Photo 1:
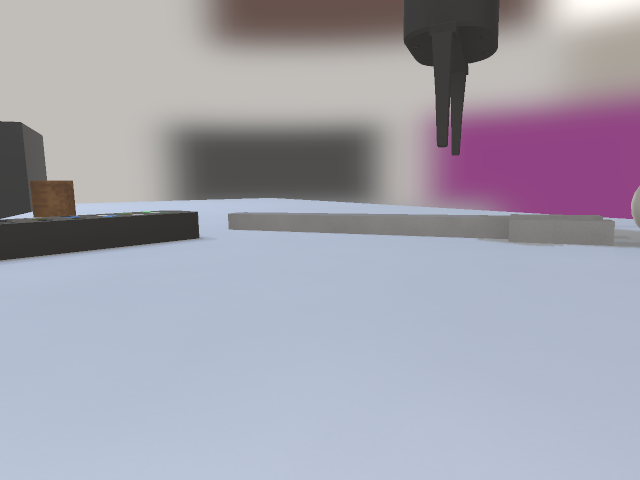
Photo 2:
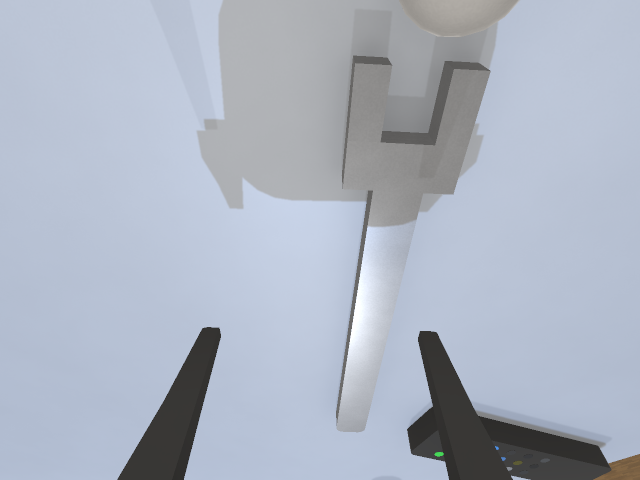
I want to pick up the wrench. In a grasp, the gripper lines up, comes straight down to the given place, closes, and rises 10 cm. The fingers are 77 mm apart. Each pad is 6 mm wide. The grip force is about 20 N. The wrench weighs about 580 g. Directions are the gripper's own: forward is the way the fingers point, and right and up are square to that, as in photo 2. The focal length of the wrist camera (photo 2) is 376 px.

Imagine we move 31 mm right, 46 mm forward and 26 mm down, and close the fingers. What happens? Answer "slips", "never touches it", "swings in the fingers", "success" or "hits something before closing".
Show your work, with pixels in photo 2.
Open fingertips: (305, 295) and (452, 297)
Their height above the table: 9 mm
Way in: clear.
The fingers overlap it by 3 mm from their tips.
Width at the pads: 20 mm
Once gripped, the pads press on it head-on.
Weight: about 580 g
Center of mass: (374, 294), 1 mm horizontally from the middle of where it's gripped
The pads can hold that.
Answer: success
